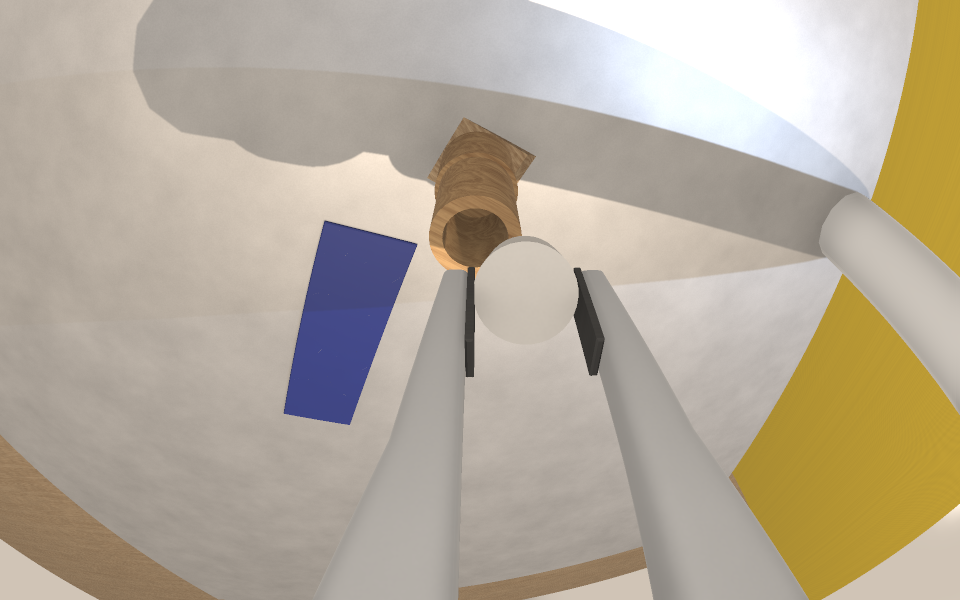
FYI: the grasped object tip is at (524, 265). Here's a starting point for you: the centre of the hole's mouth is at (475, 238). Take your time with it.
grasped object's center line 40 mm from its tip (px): (525, 289)
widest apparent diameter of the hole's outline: 66 px
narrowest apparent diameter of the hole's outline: 58 px
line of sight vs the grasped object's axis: 9°
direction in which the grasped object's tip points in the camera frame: [0.08, -0.22, 0.97]
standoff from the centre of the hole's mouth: 18.2 mm
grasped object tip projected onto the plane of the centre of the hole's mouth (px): (520, 240)
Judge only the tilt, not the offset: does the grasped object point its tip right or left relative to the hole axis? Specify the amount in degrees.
right, 3°
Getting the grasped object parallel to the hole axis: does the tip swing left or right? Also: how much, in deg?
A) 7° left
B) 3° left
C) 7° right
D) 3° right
B
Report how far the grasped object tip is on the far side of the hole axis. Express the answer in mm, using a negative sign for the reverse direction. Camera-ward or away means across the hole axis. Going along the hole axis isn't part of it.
+1.9
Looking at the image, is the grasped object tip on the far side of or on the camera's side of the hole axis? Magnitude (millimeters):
far side, 1.9 mm
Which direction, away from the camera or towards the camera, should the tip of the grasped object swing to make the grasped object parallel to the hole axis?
towards
